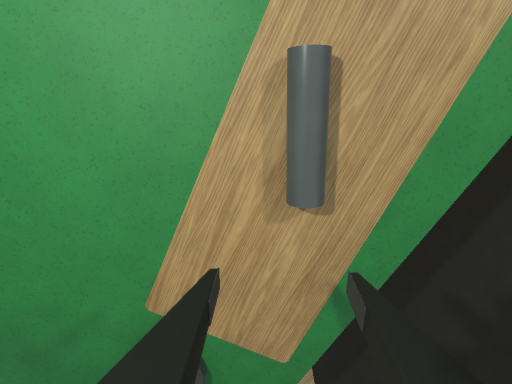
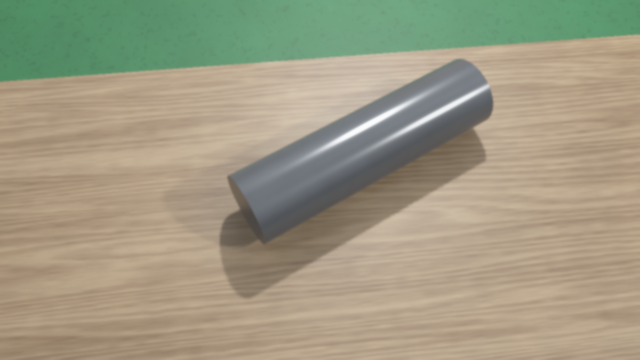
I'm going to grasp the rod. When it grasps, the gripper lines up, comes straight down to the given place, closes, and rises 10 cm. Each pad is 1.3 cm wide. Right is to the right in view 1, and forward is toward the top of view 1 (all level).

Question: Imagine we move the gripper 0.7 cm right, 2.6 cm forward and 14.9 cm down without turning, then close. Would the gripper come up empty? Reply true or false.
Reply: true

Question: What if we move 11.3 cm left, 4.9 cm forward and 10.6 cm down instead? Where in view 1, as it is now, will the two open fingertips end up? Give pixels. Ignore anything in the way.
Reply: [104, 152] and [185, 153]

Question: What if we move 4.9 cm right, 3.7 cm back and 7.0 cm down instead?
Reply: [296, 268] and [383, 271]

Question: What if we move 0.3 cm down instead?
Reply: [220, 275] and [345, 278]

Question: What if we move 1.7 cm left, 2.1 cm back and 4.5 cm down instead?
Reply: [206, 266] and [304, 269]

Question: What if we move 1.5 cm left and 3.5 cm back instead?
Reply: [195, 329] and [314, 333]

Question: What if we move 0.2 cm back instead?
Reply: [219, 280] and [346, 284]

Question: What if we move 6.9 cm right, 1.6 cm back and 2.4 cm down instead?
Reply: [336, 281] and [447, 284]

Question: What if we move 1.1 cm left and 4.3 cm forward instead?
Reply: [194, 204] and [331, 207]
